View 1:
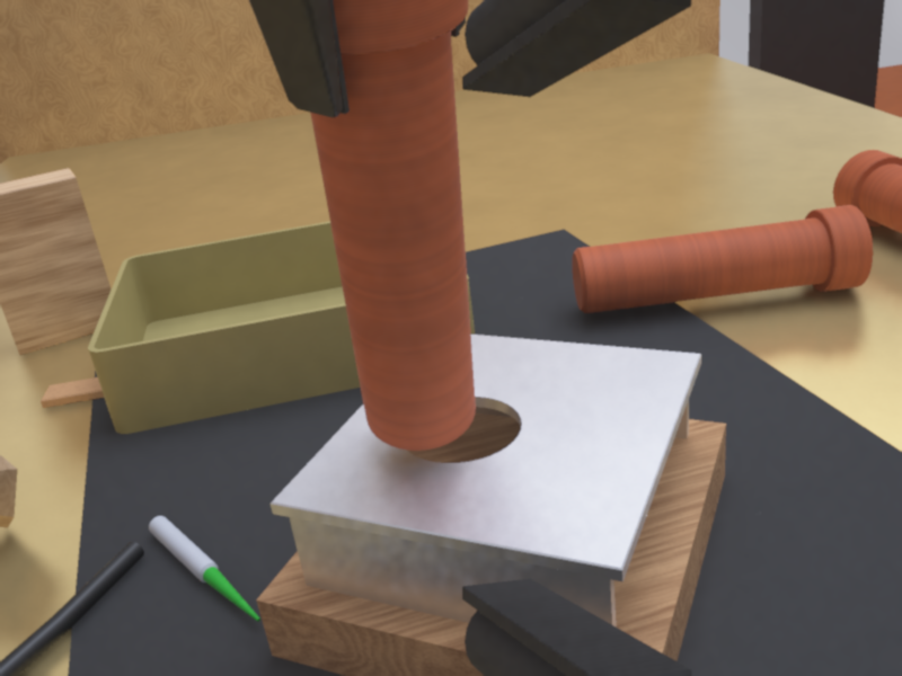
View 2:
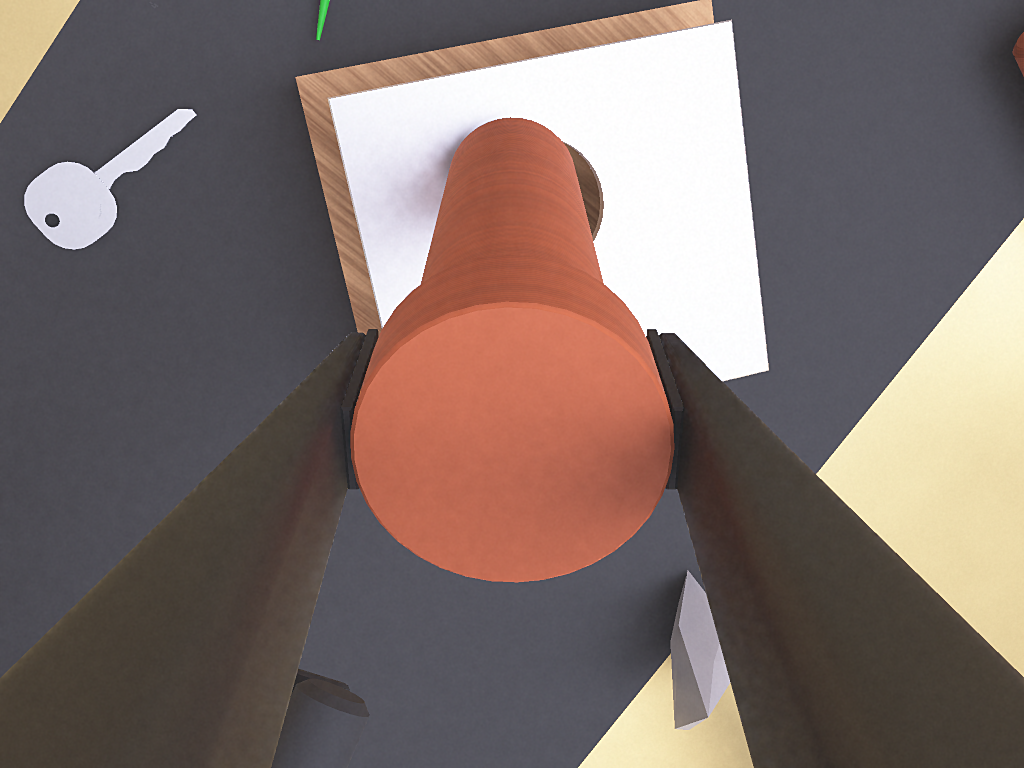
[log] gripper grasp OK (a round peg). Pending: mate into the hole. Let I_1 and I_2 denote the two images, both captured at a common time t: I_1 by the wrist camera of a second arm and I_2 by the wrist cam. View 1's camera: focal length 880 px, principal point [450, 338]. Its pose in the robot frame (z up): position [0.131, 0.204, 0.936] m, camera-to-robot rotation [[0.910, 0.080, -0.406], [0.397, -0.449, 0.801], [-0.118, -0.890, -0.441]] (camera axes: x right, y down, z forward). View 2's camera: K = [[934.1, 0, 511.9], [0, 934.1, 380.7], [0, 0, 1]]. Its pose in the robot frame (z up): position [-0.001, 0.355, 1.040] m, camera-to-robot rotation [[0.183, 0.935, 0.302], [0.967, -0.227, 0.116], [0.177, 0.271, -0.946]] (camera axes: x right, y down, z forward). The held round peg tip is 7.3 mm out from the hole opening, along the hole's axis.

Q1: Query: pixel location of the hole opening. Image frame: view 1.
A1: [460, 427]
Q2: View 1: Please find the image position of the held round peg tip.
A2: [421, 414]
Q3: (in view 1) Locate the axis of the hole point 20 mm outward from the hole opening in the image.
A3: [452, 368]
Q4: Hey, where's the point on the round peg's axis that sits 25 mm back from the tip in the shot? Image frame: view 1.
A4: [413, 349]
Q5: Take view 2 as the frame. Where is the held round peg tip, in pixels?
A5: [512, 180]
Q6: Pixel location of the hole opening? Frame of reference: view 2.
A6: [537, 207]
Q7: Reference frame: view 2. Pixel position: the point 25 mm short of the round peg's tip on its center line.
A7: [512, 208]
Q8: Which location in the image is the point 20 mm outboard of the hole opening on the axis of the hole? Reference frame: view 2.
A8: [553, 215]
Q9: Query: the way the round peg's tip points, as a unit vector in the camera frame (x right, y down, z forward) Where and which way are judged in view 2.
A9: [0.00, -0.44, 0.90]
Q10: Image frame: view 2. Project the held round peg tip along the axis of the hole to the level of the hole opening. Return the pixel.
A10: [507, 178]
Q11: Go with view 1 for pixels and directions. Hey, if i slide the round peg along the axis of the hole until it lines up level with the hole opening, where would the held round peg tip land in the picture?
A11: [424, 435]
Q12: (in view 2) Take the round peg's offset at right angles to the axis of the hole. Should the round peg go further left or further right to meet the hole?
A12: right
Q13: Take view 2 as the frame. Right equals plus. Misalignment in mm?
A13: -8 mm
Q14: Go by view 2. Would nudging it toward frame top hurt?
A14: Yes
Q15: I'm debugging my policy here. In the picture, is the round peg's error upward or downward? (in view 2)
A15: Upward
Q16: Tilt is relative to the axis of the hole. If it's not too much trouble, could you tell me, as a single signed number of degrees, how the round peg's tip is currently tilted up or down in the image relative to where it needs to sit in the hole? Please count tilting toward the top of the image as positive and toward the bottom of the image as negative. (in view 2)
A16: +10°
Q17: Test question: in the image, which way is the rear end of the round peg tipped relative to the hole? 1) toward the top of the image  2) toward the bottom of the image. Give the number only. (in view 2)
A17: 2
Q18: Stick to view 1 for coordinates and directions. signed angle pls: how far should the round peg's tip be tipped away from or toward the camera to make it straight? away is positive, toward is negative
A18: -14°
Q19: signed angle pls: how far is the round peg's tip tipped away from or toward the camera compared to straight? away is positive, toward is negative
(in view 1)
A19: +14°
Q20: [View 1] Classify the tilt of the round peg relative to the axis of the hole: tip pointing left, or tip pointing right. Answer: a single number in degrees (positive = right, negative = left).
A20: -2
